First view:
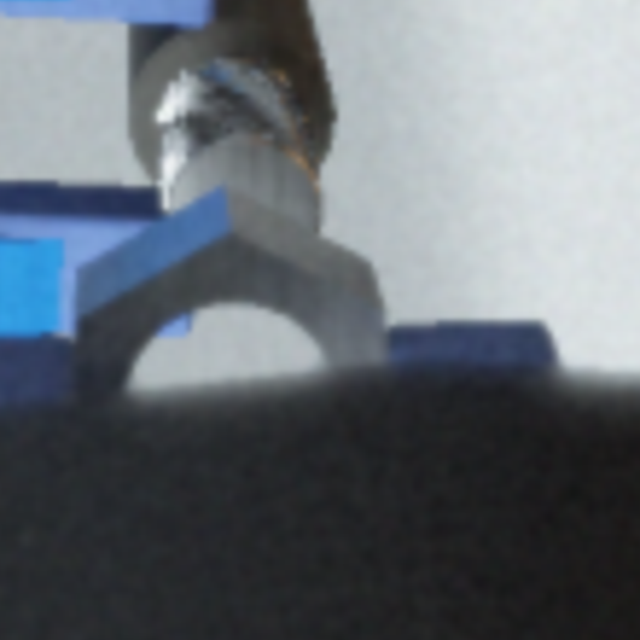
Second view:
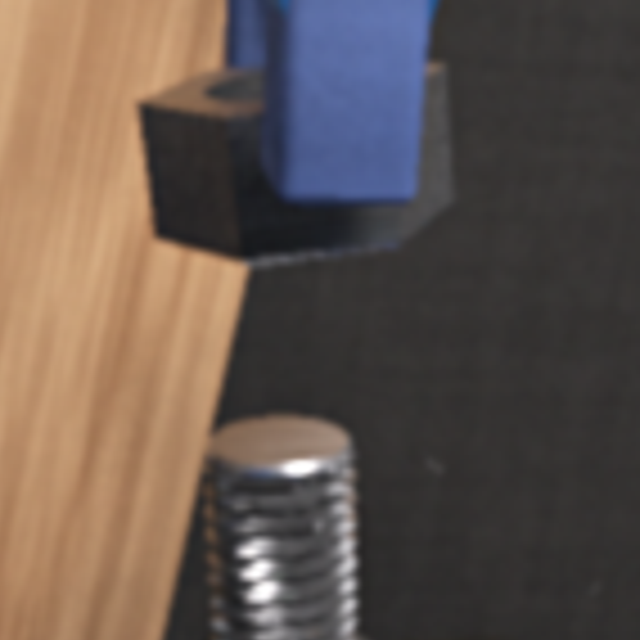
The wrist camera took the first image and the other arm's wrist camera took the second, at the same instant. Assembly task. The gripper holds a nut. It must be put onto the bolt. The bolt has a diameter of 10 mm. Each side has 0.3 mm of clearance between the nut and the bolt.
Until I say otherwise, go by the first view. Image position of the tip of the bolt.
(244, 211)

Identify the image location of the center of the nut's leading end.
(225, 342)

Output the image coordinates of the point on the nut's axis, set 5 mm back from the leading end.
(229, 376)

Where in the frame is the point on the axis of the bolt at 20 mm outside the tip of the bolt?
(263, 354)

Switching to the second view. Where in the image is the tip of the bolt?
(278, 441)

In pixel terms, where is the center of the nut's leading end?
(305, 224)

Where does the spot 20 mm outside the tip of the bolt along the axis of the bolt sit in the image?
(271, 132)

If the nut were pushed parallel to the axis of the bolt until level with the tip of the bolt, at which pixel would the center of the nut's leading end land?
(308, 449)

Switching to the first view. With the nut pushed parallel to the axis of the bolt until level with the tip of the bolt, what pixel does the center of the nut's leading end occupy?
(215, 238)

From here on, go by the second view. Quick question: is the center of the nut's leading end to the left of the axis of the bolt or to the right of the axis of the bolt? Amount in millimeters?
right, 1.9 mm

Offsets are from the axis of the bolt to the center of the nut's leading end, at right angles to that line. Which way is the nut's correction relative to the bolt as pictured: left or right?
Left

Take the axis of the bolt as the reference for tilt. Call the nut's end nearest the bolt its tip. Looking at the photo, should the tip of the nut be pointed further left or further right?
It should be pointed further left.

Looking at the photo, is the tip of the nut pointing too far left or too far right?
It's pointing too far right.

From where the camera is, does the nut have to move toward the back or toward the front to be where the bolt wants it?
back

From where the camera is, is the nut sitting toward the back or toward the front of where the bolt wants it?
front
